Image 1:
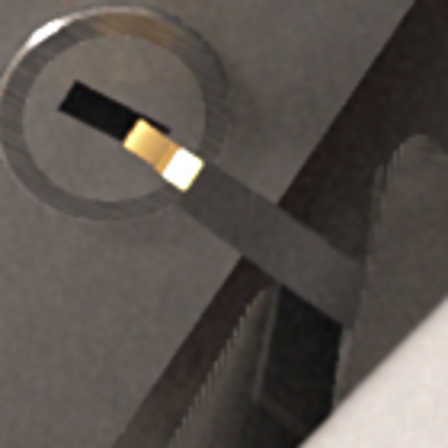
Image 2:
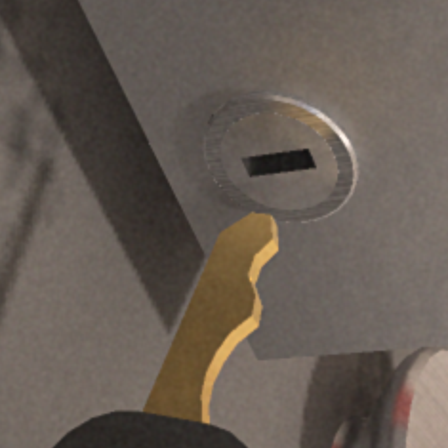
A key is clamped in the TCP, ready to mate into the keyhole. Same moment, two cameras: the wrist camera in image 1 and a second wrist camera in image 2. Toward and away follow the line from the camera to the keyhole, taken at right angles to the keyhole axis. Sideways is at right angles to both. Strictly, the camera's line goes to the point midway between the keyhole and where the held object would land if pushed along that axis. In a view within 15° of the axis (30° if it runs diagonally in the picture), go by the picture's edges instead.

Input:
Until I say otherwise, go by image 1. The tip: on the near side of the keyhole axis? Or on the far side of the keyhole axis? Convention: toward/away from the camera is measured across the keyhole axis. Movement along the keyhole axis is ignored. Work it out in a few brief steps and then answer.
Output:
Image 1: tip at x=143, y=139, keyhole at x=114, y=119
Image 2: tip at x=264, y=219, keyhole at x=278, y=162
Let g be the gap along the axis, d the offset away from image 1's camera, and s the offset to the right in image 1
s ≈ 1.7 mm
In image 1 it looks 1.9 mm out along the axis: 0.41 g + 0.91 d - 0.01 s = 1.9
In image 2 it looks 6.3 mm out along the axis: 0.67 g - 0.08 d + 0.74 s = 6.3
Solving: g = 7.4 mm, d = -1.2 mm
Answer: Near side
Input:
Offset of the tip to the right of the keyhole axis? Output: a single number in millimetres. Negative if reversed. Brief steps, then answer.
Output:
Tip at x=143, y=139, keyhole at x=114, y=119
Gap along the axis ≈ 7.4 mm
Pushed straight in, it lands at x=132, y=99
Its miss has a component of 22.3 px right
Scale that way ≈ 13.19 px/mm
Offset = 22.3 / 13.19 = 1.7 mm
Answer: 1.7
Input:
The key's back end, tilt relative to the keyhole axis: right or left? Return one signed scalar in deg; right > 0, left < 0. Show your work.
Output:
Tip at x=143, y=139
30 mm back along its center line: x=326, y=269
If it were straight, that would be at x=196, y=338
The difference has a component of 143.5 px right
At about 16.14 px/mm, that's 143.5 / 16.14 = 8.9 mm
Its back end leans asin(8.9 / 30) = 17° that way, so its tip points left
Answer: 17
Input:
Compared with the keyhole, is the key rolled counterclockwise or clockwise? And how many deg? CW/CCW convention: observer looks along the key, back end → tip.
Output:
7 degrees clockwise
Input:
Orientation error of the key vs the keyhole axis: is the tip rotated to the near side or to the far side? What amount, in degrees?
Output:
3 degrees to the far side
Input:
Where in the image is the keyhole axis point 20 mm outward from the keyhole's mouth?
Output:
x=143, y=236
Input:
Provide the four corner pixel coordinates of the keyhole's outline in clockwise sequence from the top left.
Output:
x=75, y=79, x=172, y=129, x=153, y=158, x=56, y=109
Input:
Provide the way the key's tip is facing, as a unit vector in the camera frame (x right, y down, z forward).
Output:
[-0.49, -0.28, 0.82]
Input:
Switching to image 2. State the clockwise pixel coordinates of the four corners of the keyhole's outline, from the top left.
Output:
x=240, y=157, x=308, y=148, x=317, y=167, x=249, y=176
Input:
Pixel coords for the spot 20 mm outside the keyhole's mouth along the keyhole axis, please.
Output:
x=224, y=283
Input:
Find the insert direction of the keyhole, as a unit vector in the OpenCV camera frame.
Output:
[0.21, -0.55, 0.81]
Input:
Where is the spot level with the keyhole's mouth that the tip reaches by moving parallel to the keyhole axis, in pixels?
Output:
x=282, y=177
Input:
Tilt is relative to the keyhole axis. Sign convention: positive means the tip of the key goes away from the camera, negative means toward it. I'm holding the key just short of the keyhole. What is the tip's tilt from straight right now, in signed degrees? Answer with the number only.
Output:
-17
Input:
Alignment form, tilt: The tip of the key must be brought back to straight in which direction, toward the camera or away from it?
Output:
The tip must be brought back 17° away from the camera.
